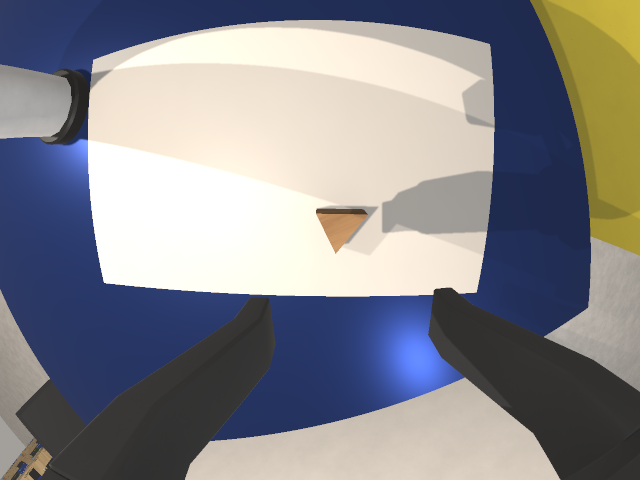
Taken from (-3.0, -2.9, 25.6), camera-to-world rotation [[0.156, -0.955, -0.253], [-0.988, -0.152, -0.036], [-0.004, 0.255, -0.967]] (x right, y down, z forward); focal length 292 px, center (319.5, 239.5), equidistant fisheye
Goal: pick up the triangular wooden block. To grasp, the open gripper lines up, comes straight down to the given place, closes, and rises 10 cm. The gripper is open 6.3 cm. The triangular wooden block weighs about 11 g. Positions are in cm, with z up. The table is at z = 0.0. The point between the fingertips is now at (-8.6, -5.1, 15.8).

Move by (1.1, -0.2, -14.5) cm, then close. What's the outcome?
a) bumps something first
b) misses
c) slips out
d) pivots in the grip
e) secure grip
e

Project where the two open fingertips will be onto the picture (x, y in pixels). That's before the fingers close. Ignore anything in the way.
(302, 222) and (376, 219)
